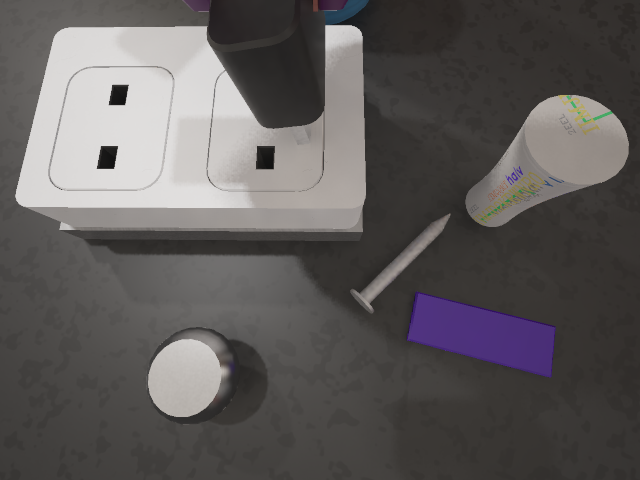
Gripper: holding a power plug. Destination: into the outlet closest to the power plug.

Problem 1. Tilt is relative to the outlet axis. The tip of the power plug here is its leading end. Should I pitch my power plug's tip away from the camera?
Yes.
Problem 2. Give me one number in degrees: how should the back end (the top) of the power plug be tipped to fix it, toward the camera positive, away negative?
+2°
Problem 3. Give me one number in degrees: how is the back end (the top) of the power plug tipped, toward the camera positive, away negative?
-2°
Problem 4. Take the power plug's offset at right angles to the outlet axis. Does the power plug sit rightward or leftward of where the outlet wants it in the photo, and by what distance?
Rightward, 12.8 mm
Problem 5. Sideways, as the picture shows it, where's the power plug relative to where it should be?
Too far right
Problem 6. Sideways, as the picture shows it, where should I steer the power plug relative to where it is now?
Further left
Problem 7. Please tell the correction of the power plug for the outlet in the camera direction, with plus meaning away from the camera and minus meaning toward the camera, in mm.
-4.8 mm
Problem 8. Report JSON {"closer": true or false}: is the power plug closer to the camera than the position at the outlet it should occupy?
{"closer": false}
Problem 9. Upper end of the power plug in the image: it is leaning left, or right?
left
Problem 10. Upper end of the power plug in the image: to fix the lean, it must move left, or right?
right
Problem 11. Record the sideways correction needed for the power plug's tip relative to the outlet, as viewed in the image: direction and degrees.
Left, 10°
